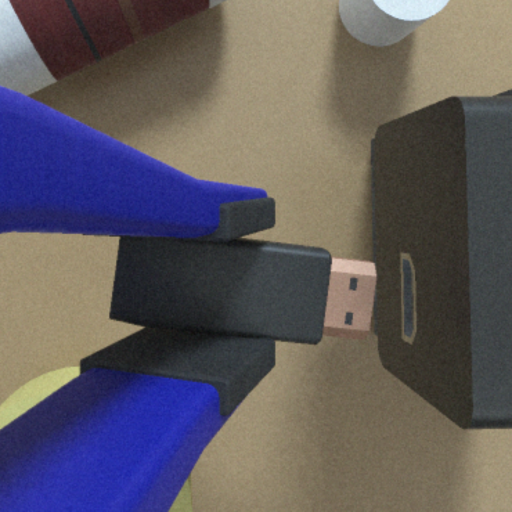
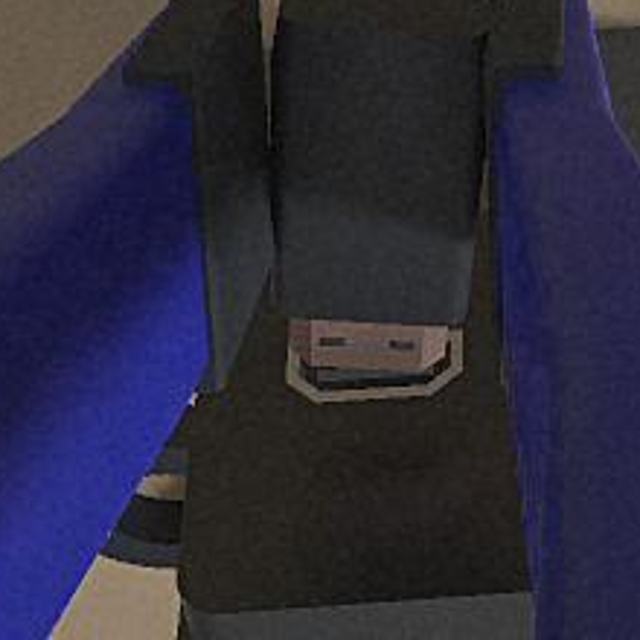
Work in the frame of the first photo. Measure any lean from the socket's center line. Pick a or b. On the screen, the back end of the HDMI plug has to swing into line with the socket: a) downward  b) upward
a

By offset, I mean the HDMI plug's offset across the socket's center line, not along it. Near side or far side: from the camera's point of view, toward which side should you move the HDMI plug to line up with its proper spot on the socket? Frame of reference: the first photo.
Far side

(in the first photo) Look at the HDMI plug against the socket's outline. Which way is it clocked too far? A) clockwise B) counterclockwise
A

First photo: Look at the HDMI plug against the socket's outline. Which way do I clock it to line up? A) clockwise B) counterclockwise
B

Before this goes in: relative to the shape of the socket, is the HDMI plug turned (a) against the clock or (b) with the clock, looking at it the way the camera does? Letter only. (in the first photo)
b

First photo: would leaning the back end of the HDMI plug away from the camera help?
yes

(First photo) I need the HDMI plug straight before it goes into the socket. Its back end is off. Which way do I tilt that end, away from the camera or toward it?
Away from the camera.
